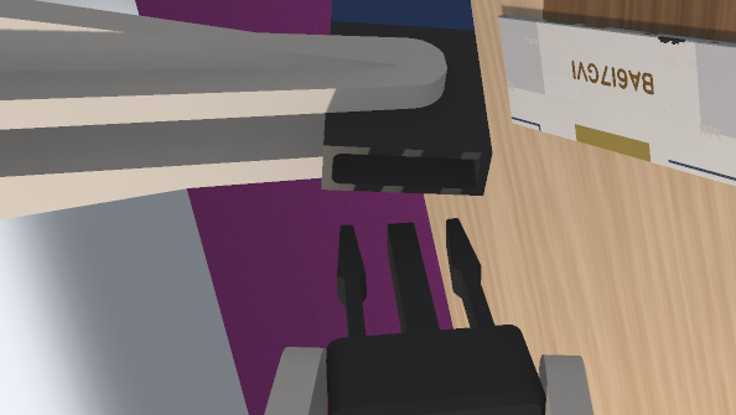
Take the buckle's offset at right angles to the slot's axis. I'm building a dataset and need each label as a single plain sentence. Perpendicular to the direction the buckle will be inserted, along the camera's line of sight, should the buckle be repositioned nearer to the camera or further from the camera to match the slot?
It should be repositioned nearer to the camera.

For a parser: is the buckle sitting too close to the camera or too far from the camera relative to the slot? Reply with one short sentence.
It is too far from the camera.

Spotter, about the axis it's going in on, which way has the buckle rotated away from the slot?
Counterclockwise

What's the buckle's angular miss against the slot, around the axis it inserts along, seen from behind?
4.1 degrees counterclockwise

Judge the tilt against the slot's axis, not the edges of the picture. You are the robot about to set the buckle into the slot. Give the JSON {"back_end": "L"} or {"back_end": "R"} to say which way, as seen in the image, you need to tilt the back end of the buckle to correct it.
{"back_end": "L"}

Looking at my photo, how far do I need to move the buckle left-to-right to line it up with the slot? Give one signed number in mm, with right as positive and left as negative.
+1 mm

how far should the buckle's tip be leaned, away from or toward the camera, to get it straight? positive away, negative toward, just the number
-19.2°
